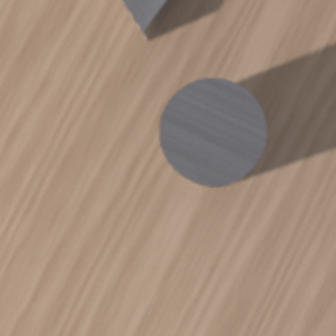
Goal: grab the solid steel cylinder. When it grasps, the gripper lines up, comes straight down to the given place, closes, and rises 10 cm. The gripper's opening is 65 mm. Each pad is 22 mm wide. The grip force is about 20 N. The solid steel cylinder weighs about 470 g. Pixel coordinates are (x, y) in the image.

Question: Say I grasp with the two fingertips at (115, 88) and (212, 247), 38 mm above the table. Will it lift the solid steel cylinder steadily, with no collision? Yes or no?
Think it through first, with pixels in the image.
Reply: Way in: clear.
The fingers overlap it by 22 mm from their tips.
They meet a corner or a slope.
That's too steep for friction to hold.
Answer: No
